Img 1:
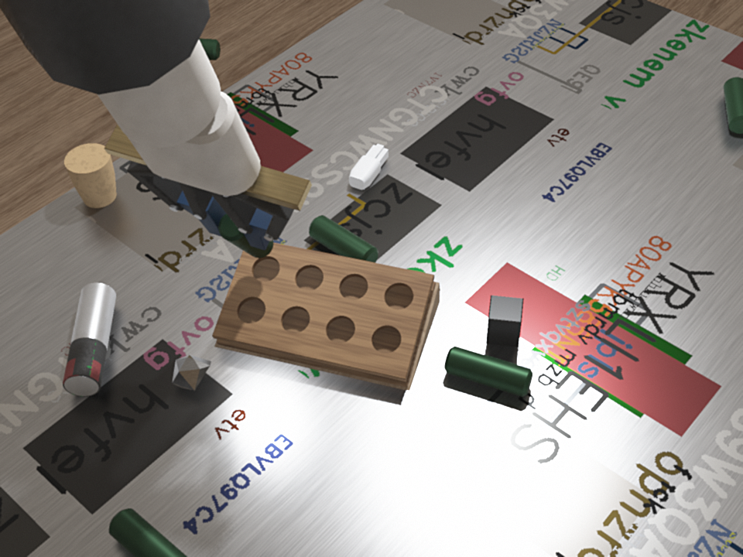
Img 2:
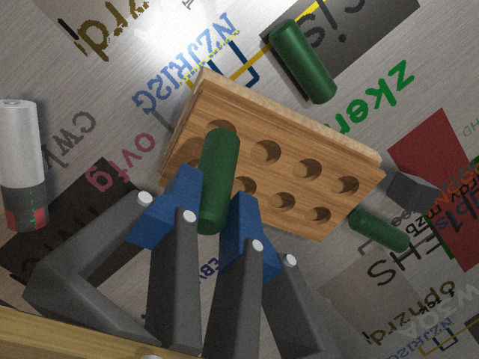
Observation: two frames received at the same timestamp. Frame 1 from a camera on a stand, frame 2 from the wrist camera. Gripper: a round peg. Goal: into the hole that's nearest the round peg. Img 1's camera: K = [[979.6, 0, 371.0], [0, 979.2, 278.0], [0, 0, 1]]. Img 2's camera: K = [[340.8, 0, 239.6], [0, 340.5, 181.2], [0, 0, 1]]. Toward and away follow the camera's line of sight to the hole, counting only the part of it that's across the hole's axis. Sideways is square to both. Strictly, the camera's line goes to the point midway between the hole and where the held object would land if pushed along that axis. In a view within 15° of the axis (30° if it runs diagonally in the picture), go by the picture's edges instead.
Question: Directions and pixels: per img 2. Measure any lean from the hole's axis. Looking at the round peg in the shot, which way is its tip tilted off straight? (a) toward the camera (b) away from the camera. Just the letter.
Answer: a
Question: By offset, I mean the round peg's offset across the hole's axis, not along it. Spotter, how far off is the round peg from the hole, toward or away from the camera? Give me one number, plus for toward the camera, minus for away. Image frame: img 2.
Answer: +7.4 mm
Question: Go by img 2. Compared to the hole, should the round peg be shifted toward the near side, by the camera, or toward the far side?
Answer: Toward the far side, 7.4 mm.
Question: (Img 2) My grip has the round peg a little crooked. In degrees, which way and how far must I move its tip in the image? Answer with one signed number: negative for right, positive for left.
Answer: 8.2°
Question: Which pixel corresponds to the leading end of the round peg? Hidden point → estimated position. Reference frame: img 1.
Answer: (261, 245)
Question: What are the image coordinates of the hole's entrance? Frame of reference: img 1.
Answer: (265, 268)
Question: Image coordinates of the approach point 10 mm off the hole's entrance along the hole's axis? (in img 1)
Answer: (262, 261)
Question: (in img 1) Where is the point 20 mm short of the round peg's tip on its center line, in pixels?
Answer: (249, 237)
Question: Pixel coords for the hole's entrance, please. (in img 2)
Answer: (220, 133)
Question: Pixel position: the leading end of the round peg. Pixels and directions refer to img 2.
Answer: (223, 138)
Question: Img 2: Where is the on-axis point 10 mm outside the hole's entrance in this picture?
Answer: (220, 144)
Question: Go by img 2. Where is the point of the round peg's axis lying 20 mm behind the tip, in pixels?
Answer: (216, 170)
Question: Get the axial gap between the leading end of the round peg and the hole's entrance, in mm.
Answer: 16.4
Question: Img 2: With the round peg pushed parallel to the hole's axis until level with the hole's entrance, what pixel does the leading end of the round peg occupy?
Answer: (223, 121)
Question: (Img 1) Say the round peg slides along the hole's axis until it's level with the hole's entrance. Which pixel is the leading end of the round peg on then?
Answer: (267, 257)
